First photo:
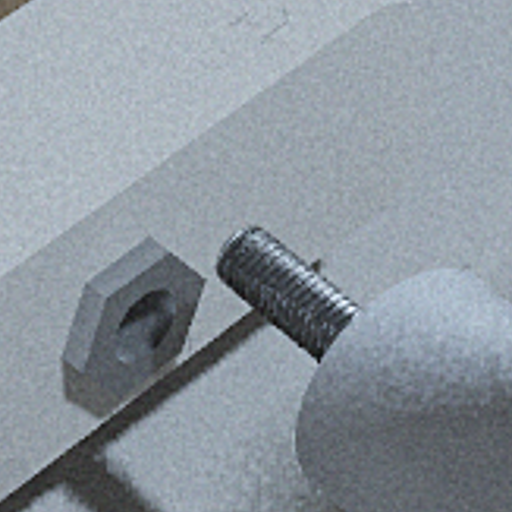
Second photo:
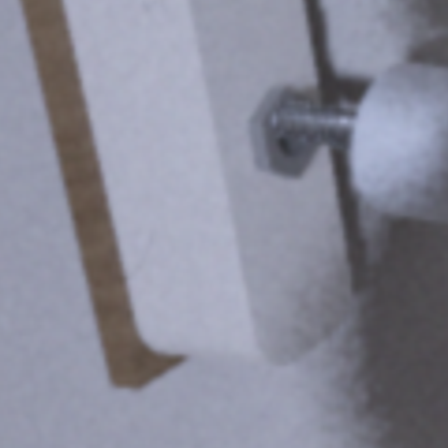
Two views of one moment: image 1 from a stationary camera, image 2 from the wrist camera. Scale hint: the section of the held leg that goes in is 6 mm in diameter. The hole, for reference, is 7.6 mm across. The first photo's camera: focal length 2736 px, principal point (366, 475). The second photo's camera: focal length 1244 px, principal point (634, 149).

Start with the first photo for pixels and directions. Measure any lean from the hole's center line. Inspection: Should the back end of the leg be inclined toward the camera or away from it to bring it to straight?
The back end should be inclined 6° away from the camera.

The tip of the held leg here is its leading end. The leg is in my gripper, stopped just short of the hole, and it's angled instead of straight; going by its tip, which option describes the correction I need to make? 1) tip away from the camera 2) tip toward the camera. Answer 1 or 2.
2

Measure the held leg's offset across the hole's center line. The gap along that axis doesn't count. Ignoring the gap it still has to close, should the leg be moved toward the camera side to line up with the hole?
No

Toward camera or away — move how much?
6 mm away from the camera.

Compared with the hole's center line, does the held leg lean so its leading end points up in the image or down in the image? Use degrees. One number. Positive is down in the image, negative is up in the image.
-4

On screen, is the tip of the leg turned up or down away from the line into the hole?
up

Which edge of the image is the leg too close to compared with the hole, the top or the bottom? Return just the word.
top

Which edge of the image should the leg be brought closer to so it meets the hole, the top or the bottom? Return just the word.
bottom
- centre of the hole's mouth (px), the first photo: (145, 325)
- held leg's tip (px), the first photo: (240, 253)
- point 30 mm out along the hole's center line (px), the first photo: (385, 503)
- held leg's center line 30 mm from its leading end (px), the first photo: (468, 441)
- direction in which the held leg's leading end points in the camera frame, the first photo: [-0.64, -0.55, 0.54]
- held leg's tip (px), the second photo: (283, 119)
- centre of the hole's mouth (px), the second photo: (292, 134)
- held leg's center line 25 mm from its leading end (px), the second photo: (422, 141)
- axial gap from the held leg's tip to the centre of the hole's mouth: 8 mm
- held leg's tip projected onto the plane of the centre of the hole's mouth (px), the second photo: (243, 118)
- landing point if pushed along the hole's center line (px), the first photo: (180, 211)

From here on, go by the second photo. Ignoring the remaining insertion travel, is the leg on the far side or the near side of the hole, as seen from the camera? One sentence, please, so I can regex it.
It is on the near side.

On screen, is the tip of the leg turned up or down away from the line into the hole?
up

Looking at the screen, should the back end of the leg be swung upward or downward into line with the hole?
upward

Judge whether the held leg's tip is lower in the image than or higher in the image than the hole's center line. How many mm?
higher, 2 mm

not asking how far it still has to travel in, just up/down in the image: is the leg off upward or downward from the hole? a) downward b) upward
b
